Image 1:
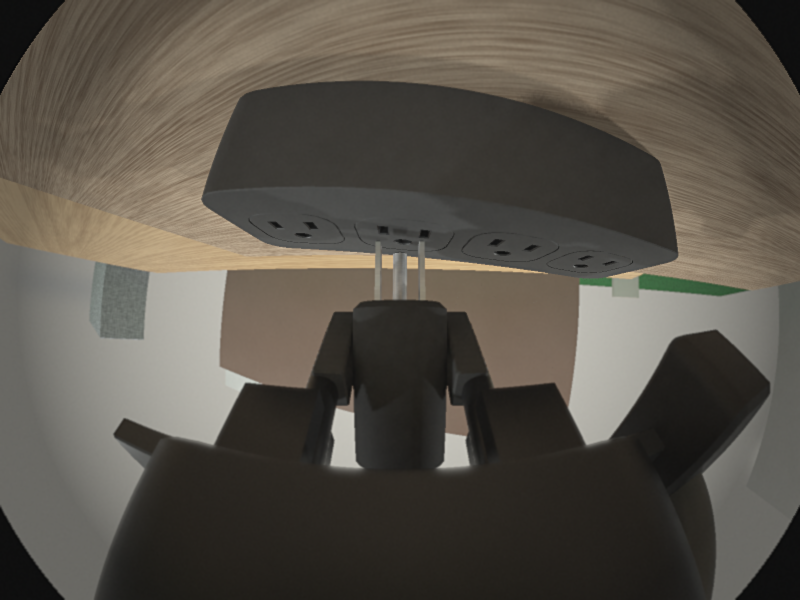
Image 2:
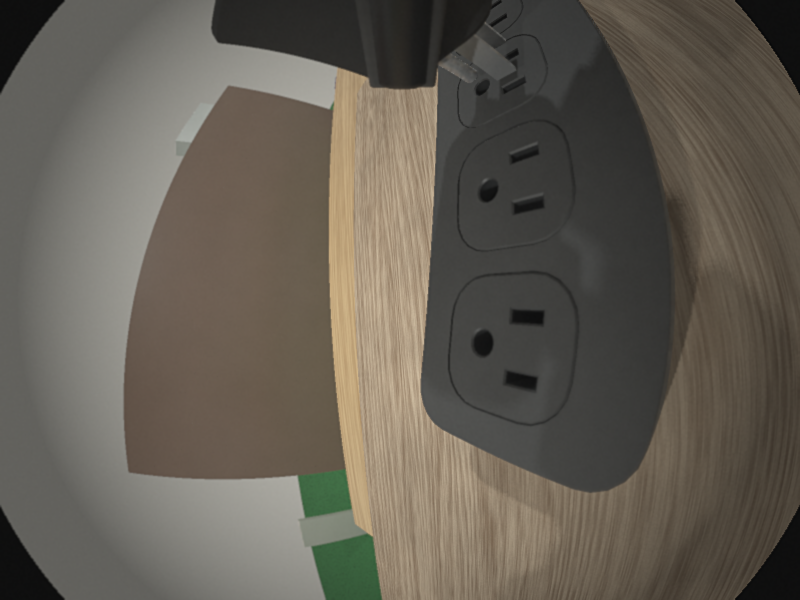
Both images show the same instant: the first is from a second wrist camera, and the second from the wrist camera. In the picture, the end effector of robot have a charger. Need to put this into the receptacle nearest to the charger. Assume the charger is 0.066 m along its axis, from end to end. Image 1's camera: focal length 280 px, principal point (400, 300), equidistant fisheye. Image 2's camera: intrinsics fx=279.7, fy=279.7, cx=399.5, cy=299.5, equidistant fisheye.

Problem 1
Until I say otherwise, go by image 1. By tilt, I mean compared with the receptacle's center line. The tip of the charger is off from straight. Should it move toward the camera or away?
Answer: toward
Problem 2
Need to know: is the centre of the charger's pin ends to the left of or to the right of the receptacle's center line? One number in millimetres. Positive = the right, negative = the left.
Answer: -1
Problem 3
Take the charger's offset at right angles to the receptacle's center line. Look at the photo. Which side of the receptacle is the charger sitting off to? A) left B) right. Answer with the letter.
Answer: A
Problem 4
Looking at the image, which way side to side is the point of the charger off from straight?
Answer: Left
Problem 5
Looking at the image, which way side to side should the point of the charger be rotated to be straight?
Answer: Right
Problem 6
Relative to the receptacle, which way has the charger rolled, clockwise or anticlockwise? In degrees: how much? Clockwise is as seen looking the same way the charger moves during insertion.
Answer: 1° anticlockwise
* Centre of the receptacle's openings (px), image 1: (403, 237)
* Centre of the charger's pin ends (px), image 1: (399, 248)
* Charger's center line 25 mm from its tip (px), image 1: (399, 327)
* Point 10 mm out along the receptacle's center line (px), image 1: (400, 267)
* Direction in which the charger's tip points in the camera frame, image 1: [0.00, -0.99, 0.11]
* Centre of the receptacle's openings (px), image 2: (496, 78)
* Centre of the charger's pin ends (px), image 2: (488, 67)
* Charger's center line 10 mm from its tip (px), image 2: (462, 49)
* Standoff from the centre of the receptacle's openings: 4 mm
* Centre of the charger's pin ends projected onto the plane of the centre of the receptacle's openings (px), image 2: (497, 75)
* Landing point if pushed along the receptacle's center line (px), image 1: (401, 236)
